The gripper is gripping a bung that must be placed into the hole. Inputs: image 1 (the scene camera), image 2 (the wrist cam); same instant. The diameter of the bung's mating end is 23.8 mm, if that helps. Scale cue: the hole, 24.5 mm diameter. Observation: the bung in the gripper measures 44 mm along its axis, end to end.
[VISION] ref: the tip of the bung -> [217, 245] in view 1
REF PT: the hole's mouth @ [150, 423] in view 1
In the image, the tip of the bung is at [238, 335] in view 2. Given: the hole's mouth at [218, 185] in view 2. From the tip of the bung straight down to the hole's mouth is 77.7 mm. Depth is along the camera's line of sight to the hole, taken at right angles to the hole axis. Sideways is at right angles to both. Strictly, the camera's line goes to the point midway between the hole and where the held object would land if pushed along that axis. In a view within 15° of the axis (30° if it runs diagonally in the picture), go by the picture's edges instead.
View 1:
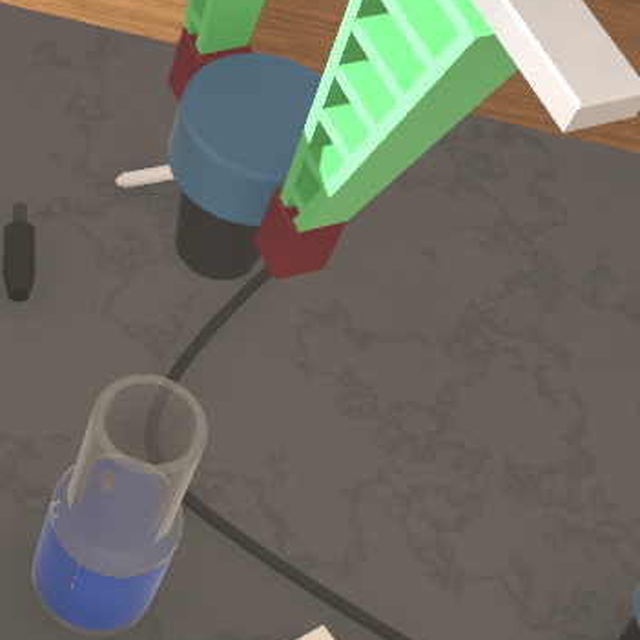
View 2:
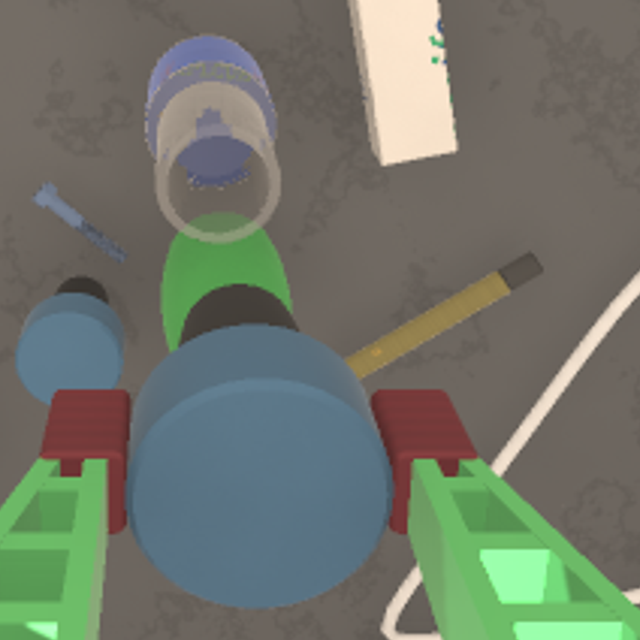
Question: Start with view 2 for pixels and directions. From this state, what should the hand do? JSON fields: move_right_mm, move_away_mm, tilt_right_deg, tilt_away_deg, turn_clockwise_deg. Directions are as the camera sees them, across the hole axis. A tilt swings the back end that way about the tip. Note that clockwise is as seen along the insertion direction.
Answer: {"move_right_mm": -0.2, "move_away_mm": 0.2, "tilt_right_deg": 0, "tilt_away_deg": 0, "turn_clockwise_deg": 0}
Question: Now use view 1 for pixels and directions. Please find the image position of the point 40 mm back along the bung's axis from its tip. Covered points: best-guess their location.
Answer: [261, 126]
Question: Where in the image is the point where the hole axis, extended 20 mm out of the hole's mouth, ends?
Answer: [165, 382]
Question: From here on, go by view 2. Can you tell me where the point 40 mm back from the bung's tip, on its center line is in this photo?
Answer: [257, 481]
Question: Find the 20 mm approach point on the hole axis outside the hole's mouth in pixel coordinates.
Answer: [222, 214]
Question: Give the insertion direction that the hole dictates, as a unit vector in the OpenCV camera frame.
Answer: [-0.01, -0.29, 0.96]
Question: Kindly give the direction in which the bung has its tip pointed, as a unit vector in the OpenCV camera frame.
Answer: [-0.01, -0.29, 0.96]
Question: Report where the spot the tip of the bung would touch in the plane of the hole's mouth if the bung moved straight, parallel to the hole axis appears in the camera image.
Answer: [219, 184]
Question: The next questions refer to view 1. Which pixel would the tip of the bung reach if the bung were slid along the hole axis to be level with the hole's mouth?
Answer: [151, 423]
